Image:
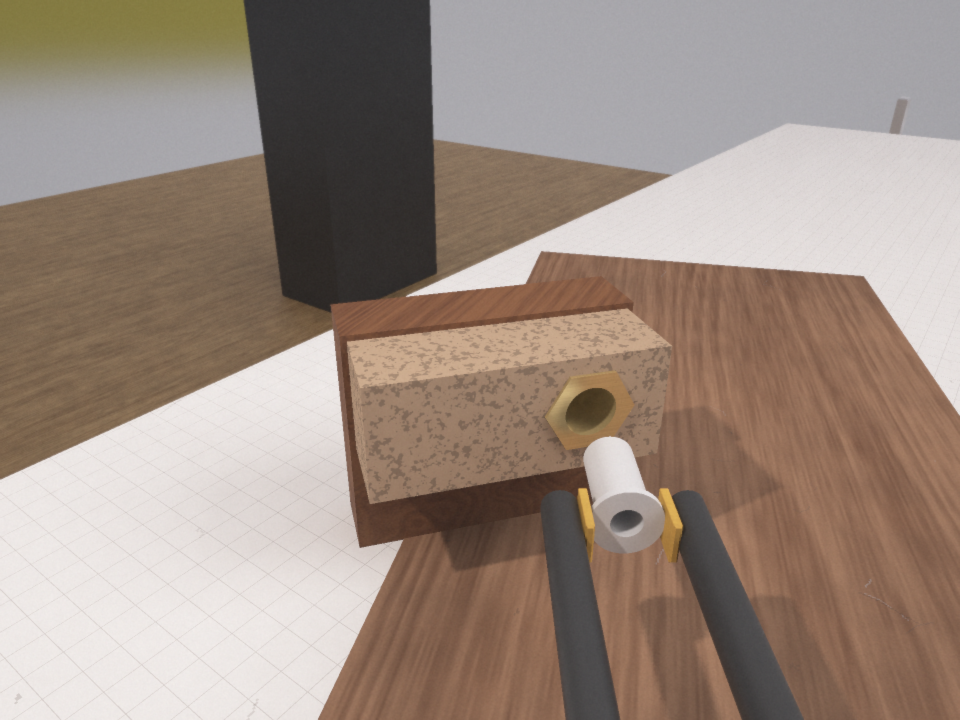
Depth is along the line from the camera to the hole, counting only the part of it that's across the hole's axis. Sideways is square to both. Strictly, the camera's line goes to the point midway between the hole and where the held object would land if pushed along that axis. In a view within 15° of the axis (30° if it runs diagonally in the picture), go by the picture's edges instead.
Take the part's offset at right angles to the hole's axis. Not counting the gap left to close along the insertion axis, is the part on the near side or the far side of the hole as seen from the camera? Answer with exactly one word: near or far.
far
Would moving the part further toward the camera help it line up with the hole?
Yes
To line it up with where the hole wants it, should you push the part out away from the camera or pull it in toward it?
Pull in
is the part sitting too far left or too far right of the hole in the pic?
too far left
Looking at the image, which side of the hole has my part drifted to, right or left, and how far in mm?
Left, 4.2 mm
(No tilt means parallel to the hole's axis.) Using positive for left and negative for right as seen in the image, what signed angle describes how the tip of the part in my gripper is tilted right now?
-12°
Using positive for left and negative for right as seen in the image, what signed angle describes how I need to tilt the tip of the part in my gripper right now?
12°
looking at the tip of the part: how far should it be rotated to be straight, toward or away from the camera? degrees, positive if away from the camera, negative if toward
-11°
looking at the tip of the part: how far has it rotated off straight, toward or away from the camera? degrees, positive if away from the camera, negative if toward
+11°
